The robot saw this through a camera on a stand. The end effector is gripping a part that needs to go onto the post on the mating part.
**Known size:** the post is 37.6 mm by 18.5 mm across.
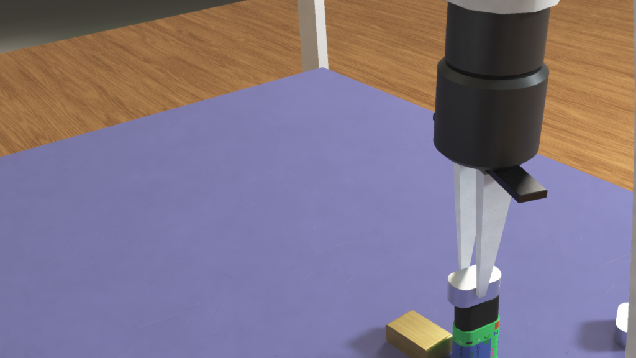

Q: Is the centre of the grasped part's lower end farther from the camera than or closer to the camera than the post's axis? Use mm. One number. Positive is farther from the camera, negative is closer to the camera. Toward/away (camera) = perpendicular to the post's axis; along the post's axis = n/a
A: -11
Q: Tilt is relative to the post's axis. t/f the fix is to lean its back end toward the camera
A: false
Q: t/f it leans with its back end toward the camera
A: true
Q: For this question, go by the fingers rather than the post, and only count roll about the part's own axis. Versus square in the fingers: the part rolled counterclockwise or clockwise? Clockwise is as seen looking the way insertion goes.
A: counterclockwise
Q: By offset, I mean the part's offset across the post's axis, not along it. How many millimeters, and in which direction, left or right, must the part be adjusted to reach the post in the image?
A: 3 mm, right
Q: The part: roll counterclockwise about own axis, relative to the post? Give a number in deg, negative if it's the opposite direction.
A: -3
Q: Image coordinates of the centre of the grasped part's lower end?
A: [472, 294]
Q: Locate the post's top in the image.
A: [476, 297]
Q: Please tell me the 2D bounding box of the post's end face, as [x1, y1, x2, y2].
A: [454, 286, 499, 308]
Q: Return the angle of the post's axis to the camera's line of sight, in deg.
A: 54°
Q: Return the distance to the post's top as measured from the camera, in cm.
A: 60.8 cm
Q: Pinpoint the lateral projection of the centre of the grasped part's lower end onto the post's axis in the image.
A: [477, 286]
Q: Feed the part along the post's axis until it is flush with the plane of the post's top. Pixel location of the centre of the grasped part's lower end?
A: [472, 305]
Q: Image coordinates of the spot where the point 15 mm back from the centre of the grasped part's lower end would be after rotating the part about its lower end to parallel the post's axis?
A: [473, 278]
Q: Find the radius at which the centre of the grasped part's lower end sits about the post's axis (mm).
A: 11 mm
